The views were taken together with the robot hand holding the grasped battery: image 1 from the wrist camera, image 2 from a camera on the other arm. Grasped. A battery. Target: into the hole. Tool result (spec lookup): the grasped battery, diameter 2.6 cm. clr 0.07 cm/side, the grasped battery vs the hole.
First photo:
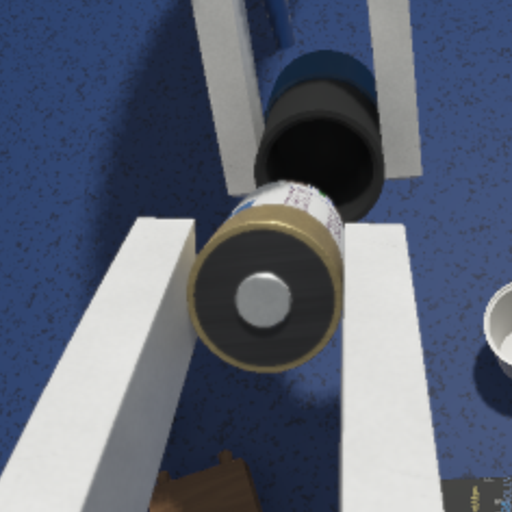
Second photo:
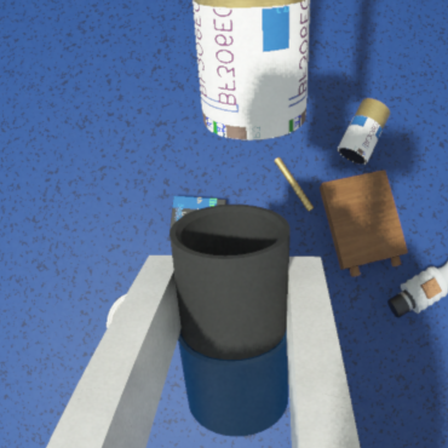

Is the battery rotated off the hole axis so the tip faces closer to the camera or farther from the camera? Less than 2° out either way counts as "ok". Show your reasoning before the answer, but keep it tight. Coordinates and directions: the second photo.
If it were straight, the battery would be seen about 77° from end-on
It's seen about 64° from end-on
Its tail end leans 77 - 64 = 13° closer to the camera, so its tip points farther from the camera
Answer: Farther
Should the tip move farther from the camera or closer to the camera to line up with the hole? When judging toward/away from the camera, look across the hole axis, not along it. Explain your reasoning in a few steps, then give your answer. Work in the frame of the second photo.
The second photo: tip at (254, 116), hole at (229, 228)
The first photo: tip at (286, 239), hole at (319, 173)
Let g be the gap along the axis, d the offset away from the second photo's camera, and s the offset to the right in the second photo
s ≈ 7.0 mm
In the second photo it looks 28.4 mm out along the axis: 0.89 g + 0.45 d - 0.01 s = 28.4
In the first photo it looks 15.2 mm out along the axis: 0.34 g + 0.9 d + 0.26 s = 15.2
Solving: g = 30.2 mm, d = 3.4 mm
Answer: Closer
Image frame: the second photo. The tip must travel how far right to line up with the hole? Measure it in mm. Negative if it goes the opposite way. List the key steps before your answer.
Tip at (254, 116), hole at (229, 228)
Gap along the axis ≈ 30.3 mm
Pushed straight in, it lands at (254, 222)
Its miss has a component of 25.3 px right
Scale that way ≈ 3.61 px/mm
Offset = 25.3 / 3.61 = 7.0 mm
Answer: -7.0
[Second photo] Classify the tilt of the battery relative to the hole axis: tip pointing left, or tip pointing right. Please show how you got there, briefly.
Tip at (254, 116)
20 mm back along its center line: (252, 42)
If it were straight, that would be at (255, 39)
The difference has a component of 3.1 px left
At about 4.21 px/mm, that's 3.1 / 4.21 = 0.7 mm
Its tail end leans asin(0.7 / 20) = 2° that way, so its tip points right
Answer: Right
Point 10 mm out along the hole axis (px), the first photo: (318, 187)
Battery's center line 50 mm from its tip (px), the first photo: (263, 299)
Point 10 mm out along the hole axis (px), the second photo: (228, 194)
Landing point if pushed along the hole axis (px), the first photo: (294, 190)
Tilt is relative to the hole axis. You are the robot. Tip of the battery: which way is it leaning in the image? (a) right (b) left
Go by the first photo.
a
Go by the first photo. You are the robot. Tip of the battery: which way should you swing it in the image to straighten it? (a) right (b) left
b
